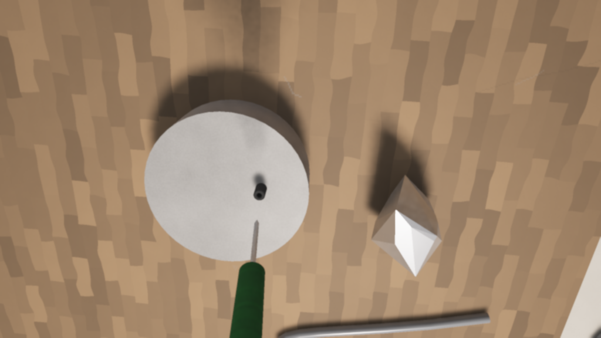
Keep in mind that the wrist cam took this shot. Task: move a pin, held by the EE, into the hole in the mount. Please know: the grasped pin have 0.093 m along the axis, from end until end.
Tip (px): (257, 219)
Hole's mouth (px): (259, 195)
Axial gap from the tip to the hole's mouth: 23.4 mm
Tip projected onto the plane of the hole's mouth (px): (263, 196)

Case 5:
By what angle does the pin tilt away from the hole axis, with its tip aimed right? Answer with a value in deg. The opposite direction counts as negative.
-5.3

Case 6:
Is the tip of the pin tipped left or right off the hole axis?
Left

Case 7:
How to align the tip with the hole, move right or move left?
Left

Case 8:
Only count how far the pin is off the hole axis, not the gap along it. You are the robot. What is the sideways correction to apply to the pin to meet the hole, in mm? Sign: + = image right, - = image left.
-2.3 mm
